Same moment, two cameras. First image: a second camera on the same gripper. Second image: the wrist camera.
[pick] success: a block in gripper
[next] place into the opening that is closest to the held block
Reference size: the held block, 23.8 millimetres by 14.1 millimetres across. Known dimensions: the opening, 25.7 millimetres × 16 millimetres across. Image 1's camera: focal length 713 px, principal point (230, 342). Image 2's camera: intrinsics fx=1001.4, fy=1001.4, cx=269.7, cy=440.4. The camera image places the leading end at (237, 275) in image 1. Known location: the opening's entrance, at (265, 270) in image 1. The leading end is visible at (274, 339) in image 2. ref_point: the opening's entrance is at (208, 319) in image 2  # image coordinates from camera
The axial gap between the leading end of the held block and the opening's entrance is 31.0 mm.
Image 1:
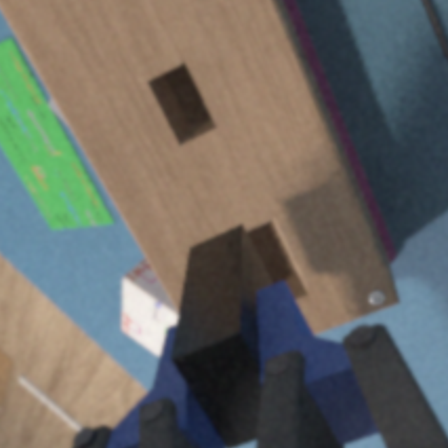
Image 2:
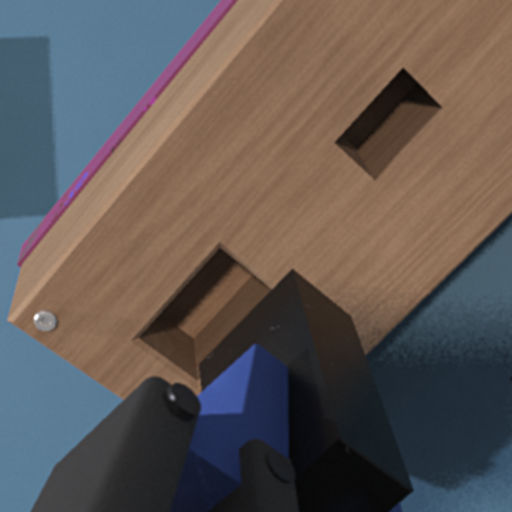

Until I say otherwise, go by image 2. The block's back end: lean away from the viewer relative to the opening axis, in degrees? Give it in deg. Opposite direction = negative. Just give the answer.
3
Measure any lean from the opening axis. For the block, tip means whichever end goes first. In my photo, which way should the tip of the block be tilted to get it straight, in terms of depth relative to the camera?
Away from the camera
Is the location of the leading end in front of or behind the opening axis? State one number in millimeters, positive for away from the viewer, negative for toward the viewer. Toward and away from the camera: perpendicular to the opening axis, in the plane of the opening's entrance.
-9.0
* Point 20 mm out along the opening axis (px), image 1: (263, 303)
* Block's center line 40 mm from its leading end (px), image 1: (234, 368)
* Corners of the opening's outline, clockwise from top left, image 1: (221, 243), (272, 221), (308, 296), (259, 315)
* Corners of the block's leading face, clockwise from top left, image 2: (292, 267), (351, 315), (258, 405), (198, 363)
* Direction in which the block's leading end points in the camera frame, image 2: [-0.11, -0.58, 0.81]
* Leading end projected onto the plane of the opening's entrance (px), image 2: (257, 268)
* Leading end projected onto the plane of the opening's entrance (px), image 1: (245, 227)
